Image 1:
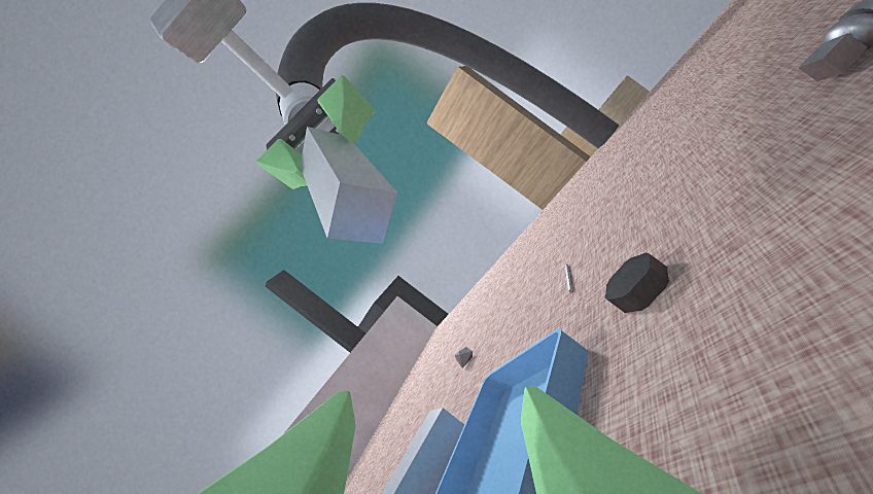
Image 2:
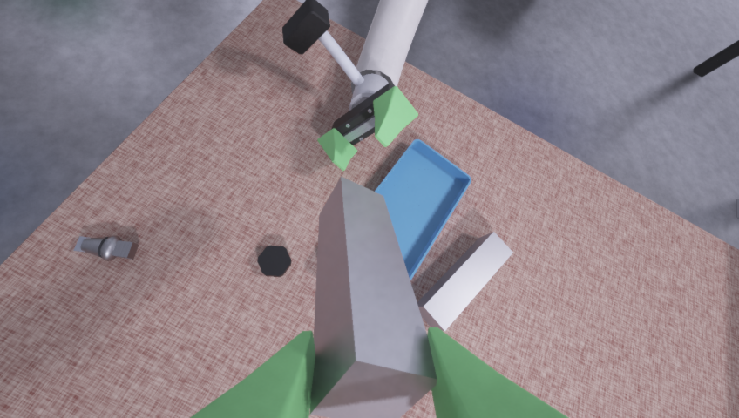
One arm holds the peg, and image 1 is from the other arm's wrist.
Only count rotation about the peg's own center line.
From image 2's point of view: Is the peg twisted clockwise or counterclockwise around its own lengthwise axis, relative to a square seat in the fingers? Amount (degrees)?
Clockwise, 31.1°
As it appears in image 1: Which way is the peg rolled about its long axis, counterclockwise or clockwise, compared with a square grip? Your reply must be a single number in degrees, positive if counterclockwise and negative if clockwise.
31.1
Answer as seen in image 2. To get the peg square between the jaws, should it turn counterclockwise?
Yes
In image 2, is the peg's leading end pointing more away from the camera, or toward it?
Away
